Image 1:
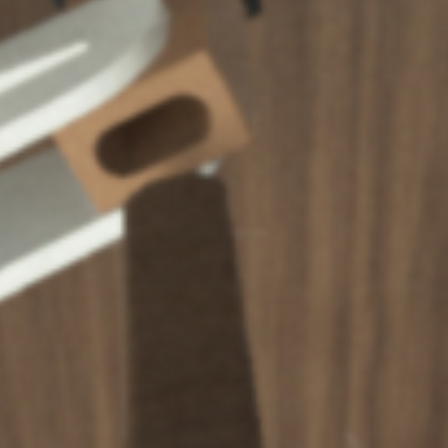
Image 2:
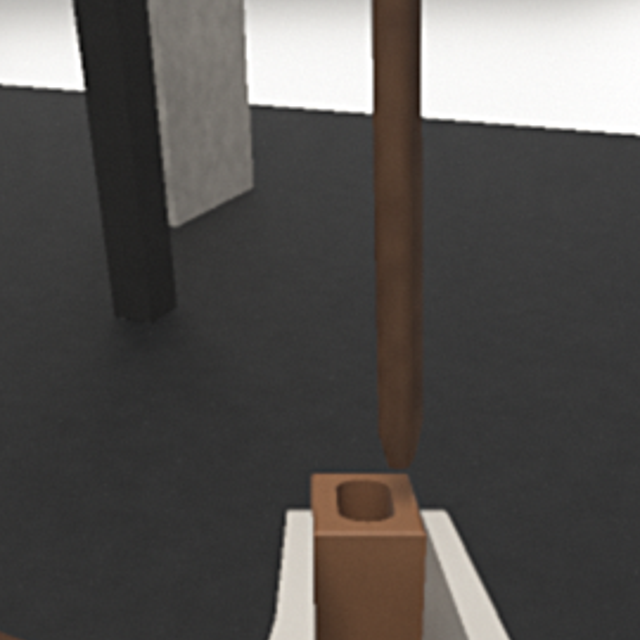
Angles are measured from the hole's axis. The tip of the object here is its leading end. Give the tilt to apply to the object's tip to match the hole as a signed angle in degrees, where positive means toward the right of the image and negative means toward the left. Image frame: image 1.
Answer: +2°
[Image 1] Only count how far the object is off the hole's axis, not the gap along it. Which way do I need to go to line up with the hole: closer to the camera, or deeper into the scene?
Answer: Closer to the camera.
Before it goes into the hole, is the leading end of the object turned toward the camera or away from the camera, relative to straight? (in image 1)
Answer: away
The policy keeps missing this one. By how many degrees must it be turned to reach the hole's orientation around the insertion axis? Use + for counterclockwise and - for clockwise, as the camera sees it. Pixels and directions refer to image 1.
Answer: 14°
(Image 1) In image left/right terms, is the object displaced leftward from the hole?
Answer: No
